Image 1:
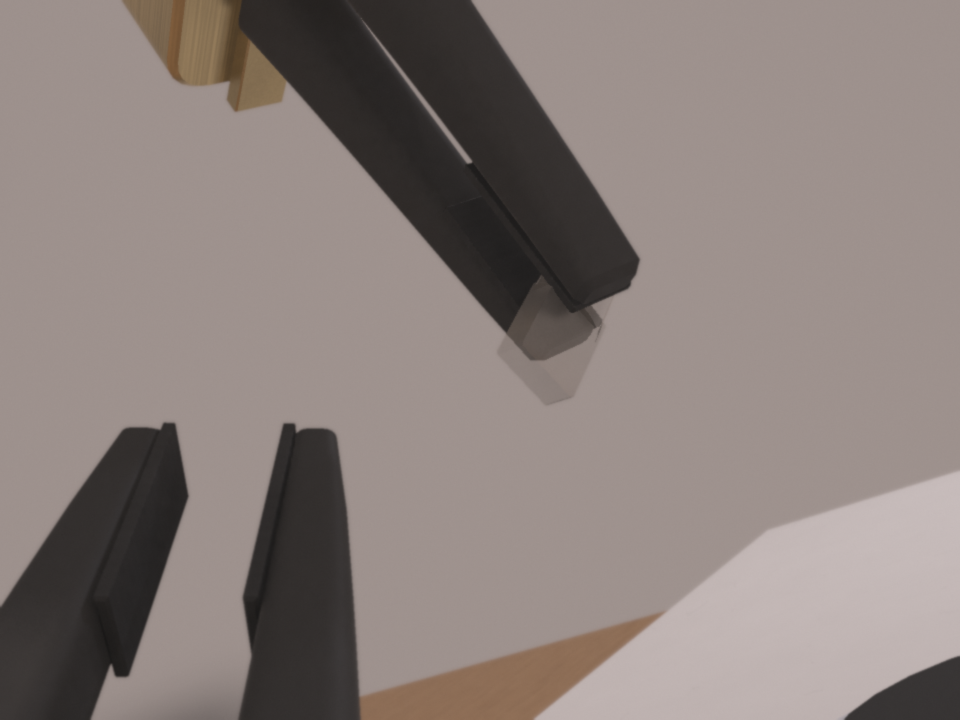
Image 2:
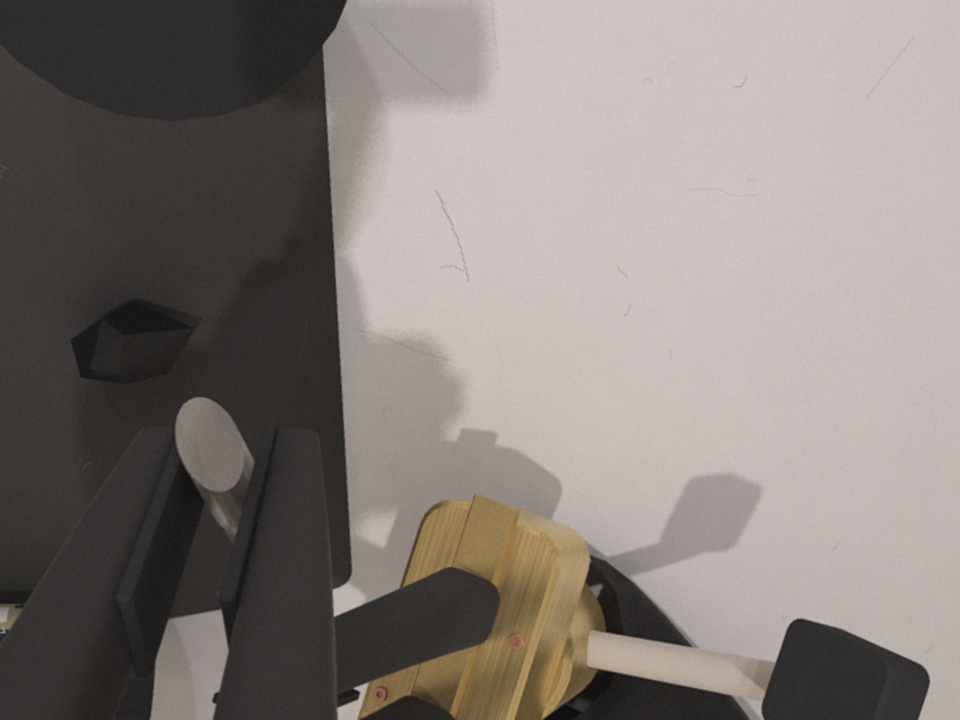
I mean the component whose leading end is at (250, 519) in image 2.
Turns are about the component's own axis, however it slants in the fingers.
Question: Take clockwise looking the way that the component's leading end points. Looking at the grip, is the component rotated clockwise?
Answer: No

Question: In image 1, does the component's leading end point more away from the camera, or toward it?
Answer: Toward
